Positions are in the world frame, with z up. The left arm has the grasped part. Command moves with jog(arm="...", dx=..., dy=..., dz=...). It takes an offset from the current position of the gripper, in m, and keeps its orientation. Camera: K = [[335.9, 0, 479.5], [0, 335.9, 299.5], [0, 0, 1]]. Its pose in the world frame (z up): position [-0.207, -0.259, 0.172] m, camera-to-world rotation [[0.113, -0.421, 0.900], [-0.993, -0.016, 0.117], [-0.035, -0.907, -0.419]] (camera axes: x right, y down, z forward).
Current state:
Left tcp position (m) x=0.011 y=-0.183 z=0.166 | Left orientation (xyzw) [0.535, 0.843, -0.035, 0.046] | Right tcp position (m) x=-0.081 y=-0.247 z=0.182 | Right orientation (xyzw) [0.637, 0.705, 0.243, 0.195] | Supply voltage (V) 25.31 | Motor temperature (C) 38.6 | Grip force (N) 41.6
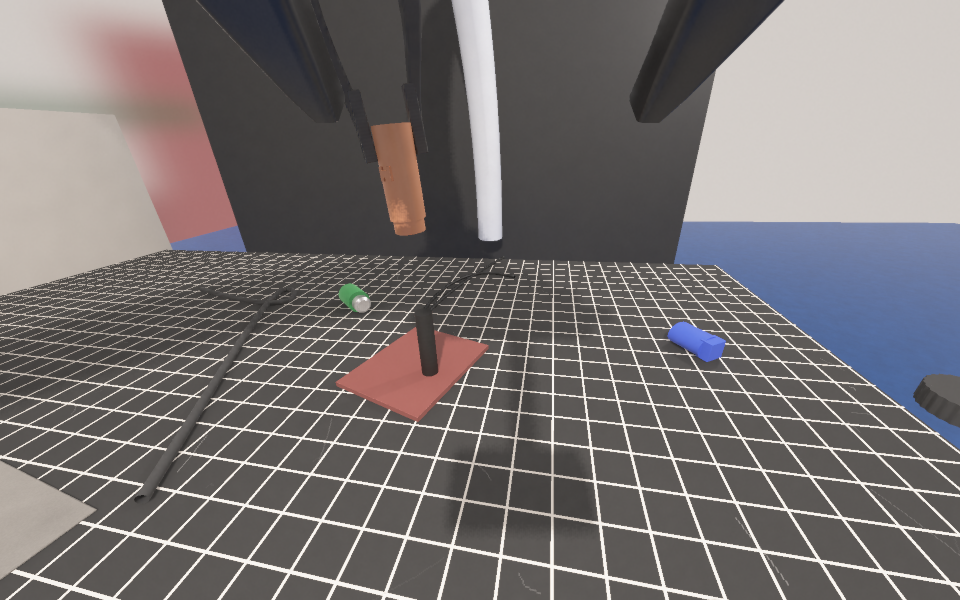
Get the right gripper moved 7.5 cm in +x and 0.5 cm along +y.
jog(arm="right", dx=0.075, dy=0.005, dz=0.000)
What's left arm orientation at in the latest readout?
[0.535, 0.843, -0.035, 0.046]
